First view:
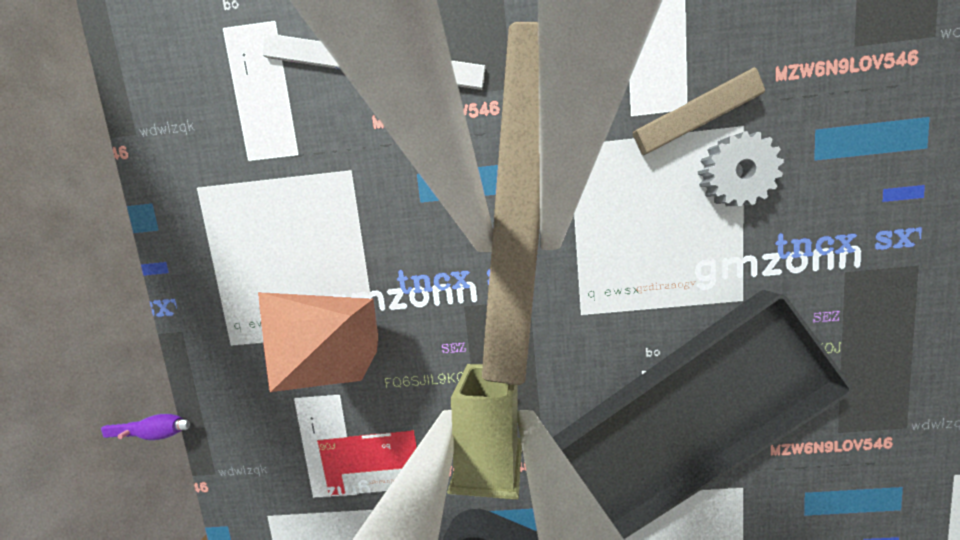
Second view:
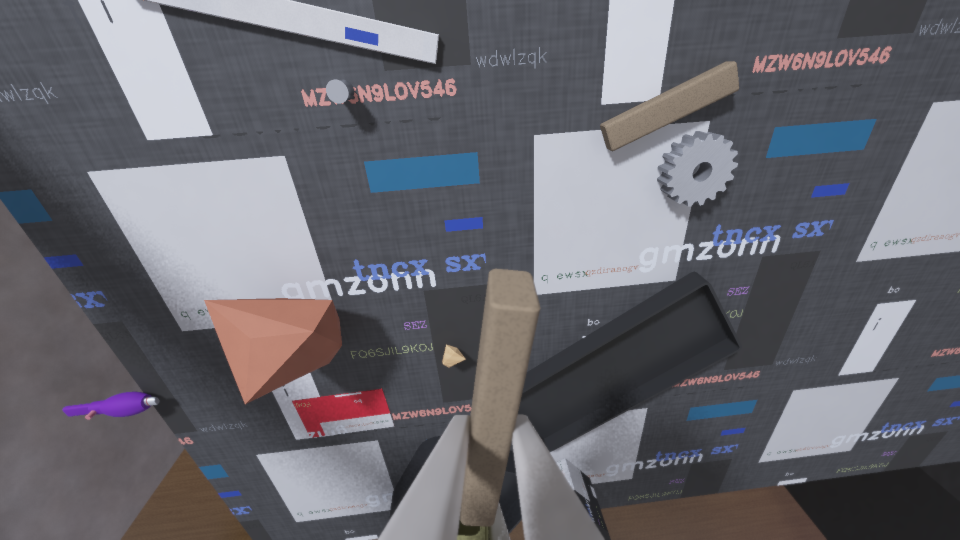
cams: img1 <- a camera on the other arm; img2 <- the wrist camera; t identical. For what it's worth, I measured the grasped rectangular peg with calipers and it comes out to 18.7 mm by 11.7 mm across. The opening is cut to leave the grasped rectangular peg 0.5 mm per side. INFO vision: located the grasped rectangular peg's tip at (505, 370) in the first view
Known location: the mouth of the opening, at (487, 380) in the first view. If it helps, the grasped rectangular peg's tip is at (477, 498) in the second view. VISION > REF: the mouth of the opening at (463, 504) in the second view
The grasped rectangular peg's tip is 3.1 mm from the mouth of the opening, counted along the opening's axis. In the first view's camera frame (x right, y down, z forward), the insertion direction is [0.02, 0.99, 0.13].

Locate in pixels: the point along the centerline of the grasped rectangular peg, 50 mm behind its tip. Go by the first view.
(520, 193)

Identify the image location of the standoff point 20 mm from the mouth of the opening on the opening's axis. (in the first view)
(485, 312)

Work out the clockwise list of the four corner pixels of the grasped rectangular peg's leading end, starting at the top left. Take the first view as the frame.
(490, 357), (523, 361), (522, 385), (483, 380)

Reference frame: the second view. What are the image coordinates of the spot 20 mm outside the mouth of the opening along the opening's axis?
(462, 469)

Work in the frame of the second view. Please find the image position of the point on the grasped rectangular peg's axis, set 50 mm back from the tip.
(494, 397)

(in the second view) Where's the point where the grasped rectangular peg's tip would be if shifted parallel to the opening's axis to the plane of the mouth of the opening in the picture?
(477, 503)

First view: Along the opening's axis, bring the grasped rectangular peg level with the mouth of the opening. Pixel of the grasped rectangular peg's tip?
(505, 380)

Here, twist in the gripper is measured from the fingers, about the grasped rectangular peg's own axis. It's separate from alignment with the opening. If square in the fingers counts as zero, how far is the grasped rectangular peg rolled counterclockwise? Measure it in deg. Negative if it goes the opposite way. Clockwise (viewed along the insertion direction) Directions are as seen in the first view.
0.6

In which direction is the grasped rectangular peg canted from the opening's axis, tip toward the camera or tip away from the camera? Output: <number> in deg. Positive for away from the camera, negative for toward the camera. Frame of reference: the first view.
0.6

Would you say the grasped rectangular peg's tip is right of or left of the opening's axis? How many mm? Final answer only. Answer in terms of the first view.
right, 5 mm

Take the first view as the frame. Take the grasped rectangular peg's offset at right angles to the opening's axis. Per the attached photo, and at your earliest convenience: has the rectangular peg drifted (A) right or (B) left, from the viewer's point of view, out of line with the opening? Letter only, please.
A

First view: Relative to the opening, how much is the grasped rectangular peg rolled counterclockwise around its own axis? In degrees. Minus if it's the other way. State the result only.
0.6

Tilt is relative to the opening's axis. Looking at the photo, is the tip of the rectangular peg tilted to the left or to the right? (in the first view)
To the left.
